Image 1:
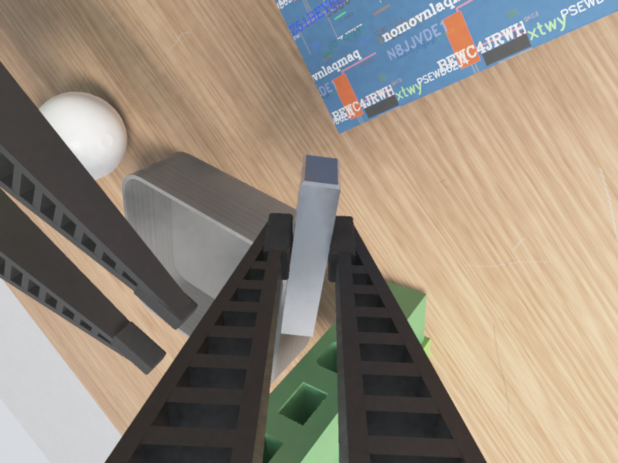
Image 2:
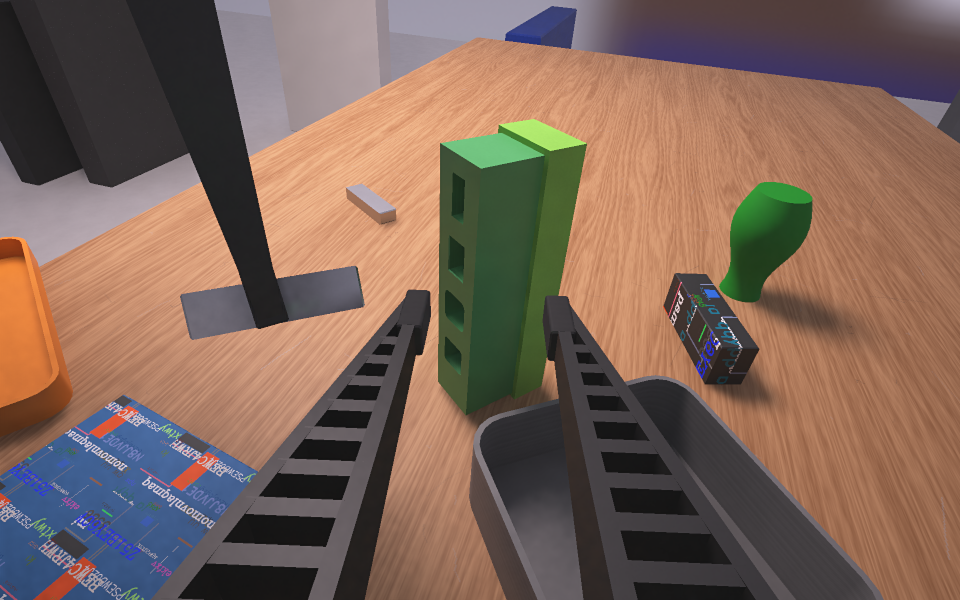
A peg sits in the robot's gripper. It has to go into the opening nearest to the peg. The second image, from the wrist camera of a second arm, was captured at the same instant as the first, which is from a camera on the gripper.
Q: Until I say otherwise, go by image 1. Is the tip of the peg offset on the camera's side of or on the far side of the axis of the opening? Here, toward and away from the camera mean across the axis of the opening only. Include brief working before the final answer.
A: Image 1: leading end at x=297, y=318, opening at x=303, y=403
Image 2: leading end at x=359, y=285, opening at x=456, y=259
Let g be the gap along the axis, d the offset away from image 1's camera, and s the offset to the right in image 1
s ≈ 1.2 mm
In image 1 it looks 27.1 mm out along the axis: 0.66 g + 0.75 d = 27.1
In image 2 it looks 38.0 mm out along the axis: 0.89 g - 0.02 d + 0.46 s = 38.0
Solving: g = 42.1 mm, d = -0.9 mm
Final answer: camera's side

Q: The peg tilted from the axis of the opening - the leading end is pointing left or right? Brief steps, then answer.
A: Leading end at x=297, y=318
50 mm back along its center line: x=317, y=196
If it were straight, that would be at x=284, y=185
The difference has a component of 31.4 px right
At about 3.51 px/mm, that's 31.4 / 3.51 = 8.9 mm
Its rear end leans asin(8.9 / 50) = 10° that way, so its leading end points left
Final answer: left

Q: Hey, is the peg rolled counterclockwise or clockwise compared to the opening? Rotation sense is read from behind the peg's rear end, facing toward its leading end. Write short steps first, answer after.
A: Across its leading end, its midline runs from x=284, y=317 to x=310, y=320
Matched to the opening, that would run from x=287, y=312 to x=308, y=325
So it's rolled about 33° counterclockwise
Final answer: counterclockwise

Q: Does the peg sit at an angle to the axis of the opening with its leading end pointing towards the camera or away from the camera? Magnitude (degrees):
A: away, 7°

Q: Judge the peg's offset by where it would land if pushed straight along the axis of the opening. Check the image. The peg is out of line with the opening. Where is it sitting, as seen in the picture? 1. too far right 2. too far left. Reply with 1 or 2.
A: 1

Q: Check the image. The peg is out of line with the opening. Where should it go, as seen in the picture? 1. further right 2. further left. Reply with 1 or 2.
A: 2

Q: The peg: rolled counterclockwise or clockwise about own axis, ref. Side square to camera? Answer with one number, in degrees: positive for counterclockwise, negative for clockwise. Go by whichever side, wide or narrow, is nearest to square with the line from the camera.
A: 4
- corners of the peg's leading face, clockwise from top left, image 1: x=285, y=302, x=311, y=305, x=310, y=336, x=283, y=333
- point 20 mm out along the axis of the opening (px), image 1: x=299, y=365
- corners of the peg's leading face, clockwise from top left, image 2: x=355, y=267, x=357, y=267, x=364, y=304, x=362, y=303
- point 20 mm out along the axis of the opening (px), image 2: x=413, y=272
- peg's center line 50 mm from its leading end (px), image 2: x=215, y=311
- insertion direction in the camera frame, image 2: [0.82, -0.31, 0.49]
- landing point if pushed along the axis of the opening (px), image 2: x=454, y=257
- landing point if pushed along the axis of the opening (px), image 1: x=306, y=404

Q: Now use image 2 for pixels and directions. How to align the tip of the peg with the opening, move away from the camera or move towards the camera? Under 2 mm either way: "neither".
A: neither

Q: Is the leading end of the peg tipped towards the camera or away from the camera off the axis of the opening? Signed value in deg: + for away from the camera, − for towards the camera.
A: -11

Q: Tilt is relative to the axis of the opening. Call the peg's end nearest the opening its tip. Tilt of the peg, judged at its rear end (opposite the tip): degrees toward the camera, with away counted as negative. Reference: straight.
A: -11°
